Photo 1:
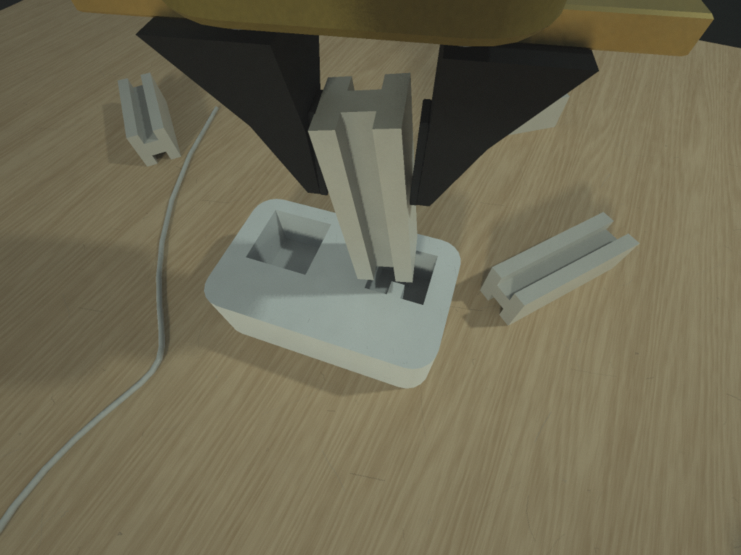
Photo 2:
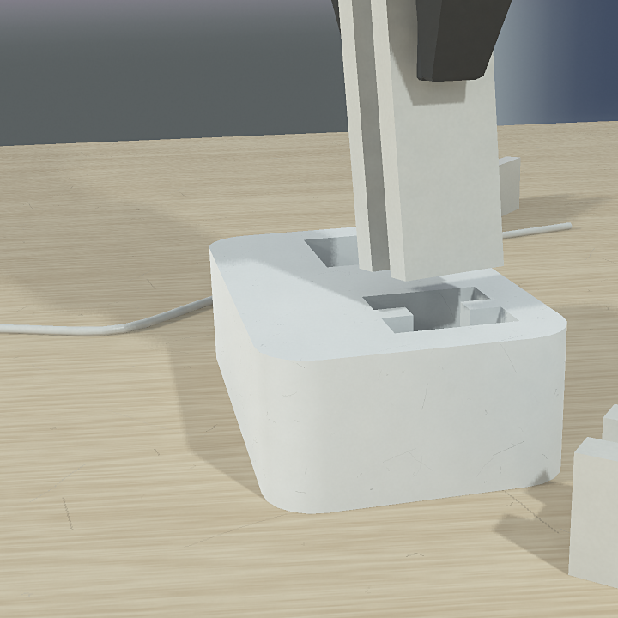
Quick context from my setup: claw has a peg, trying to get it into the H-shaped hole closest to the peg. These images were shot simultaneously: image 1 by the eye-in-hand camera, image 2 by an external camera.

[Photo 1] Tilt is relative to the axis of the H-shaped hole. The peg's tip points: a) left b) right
b
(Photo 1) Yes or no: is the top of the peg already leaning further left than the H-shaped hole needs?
yes
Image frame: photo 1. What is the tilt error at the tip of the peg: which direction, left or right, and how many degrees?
Right, 7°
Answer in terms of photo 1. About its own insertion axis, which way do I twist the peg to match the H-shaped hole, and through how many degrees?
Clockwise, through 10 degrees.
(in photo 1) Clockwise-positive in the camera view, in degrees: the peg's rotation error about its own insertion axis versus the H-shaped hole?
-10°
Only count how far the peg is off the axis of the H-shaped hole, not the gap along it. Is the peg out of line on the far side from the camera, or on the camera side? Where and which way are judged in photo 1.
On the far side from the camera, 1.9 mm.
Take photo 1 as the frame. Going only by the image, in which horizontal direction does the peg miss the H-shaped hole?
Leftward
